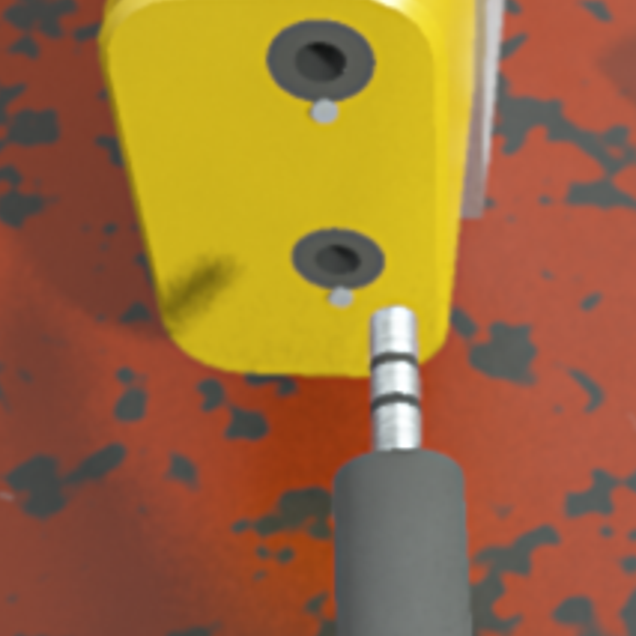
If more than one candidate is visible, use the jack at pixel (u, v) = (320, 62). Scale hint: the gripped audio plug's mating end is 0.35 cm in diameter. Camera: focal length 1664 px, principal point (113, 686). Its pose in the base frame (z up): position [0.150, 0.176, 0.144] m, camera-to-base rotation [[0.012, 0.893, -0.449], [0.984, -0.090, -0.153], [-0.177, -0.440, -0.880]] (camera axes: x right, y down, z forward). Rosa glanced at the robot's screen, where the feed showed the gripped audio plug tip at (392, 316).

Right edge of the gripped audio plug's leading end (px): (408, 316)
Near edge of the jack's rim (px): (322, 41)
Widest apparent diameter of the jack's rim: 53 px
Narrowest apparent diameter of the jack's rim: 40 px
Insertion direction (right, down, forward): [0.17, -0.89, 0.41]
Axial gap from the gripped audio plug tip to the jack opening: 18 mm
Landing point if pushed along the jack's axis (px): (415, 130)
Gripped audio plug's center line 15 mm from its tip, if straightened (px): (370, 487)
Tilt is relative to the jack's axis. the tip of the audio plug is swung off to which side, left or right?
left
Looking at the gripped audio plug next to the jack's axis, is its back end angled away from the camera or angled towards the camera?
Away
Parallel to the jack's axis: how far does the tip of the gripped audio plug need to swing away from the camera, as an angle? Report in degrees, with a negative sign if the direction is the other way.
2
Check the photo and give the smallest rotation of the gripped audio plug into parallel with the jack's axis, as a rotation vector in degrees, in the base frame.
[-1, -3, -7]
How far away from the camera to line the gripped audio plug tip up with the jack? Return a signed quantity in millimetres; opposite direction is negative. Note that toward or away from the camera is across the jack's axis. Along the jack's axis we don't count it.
-6
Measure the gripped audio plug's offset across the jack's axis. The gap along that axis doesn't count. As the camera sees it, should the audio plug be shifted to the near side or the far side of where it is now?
the near side
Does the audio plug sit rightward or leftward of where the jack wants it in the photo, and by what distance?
Rightward, 8 mm
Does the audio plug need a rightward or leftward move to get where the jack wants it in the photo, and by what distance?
Leftward, 8 mm
